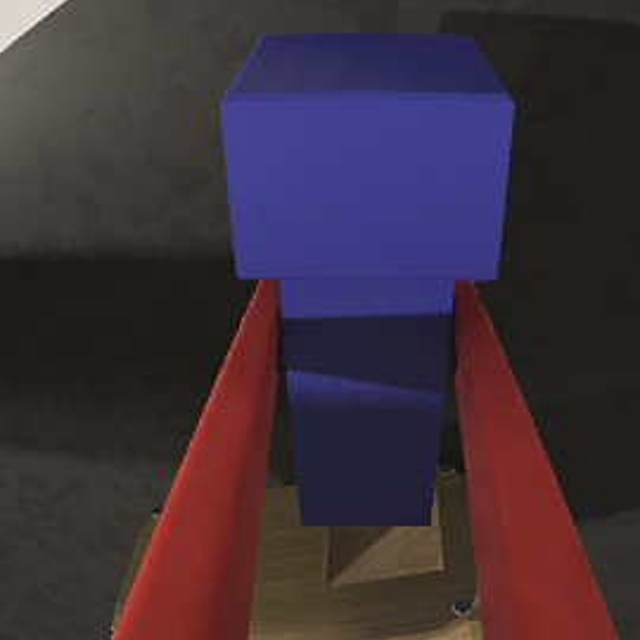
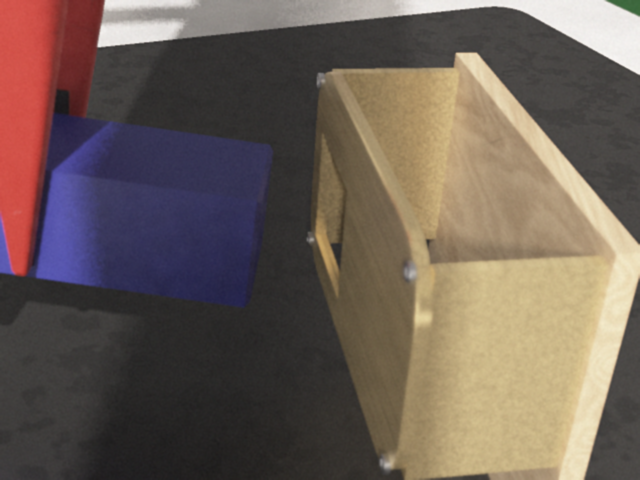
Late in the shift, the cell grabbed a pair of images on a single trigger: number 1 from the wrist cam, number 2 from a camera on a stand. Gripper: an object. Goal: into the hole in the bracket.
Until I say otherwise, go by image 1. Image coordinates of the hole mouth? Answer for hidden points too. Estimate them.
(381, 533)
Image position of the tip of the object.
(366, 481)
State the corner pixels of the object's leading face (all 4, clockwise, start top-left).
(313, 441), (419, 442), (425, 525), (306, 524)
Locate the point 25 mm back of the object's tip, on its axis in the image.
(366, 413)
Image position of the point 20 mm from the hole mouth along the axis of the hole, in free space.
(364, 484)
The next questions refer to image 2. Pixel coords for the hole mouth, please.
(330, 214)
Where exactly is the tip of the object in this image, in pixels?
(261, 225)
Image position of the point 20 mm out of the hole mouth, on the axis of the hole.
(256, 217)
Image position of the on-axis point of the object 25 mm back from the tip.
(169, 211)
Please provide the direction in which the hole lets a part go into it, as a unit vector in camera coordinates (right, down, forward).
[0.98, -0.04, 0.19]
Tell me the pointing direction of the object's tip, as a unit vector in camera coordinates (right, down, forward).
[0.99, 0.14, 0.02]
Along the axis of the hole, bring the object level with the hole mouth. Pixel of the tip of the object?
(329, 222)
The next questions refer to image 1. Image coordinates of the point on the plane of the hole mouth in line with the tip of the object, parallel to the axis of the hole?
(381, 526)
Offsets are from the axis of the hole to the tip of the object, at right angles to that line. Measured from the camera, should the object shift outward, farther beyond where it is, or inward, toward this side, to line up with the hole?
Inward
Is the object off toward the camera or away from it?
away
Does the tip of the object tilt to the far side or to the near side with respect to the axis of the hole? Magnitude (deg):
7 deg to the far side
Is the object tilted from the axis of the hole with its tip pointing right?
No
